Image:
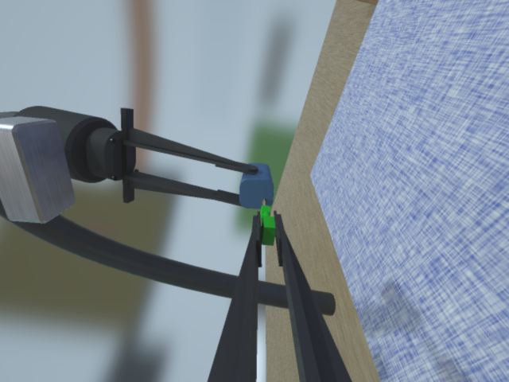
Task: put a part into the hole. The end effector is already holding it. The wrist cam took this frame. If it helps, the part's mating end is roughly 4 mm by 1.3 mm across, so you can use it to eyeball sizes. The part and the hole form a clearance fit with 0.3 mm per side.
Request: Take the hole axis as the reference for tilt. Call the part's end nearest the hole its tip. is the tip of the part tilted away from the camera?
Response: no

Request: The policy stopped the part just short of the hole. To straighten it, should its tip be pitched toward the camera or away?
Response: Its tip should be pitched away from the camera.

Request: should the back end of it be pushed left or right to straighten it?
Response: left

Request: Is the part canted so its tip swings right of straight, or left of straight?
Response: Left

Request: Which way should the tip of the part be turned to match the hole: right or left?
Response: Right
